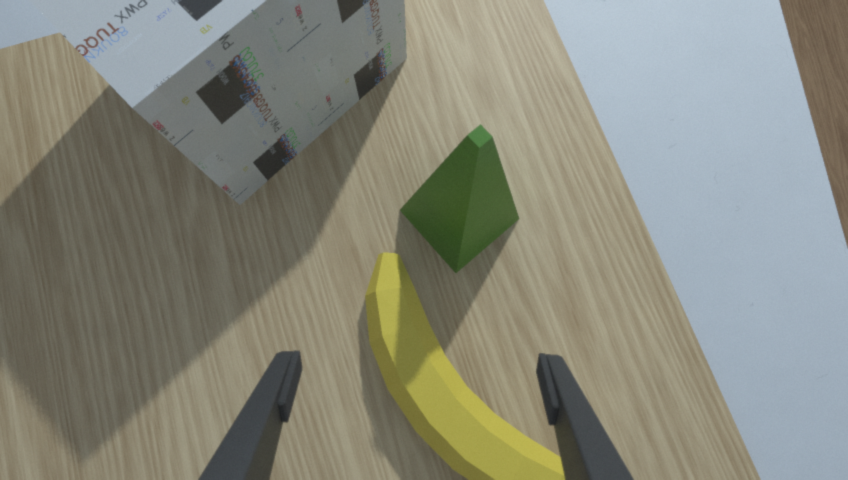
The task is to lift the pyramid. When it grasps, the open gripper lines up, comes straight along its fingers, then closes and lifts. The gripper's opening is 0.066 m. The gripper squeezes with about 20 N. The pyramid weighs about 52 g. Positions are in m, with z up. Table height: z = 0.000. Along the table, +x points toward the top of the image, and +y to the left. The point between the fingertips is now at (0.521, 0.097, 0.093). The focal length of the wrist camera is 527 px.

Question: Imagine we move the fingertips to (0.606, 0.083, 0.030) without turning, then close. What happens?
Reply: It's held firmly, and lifts cleanly.
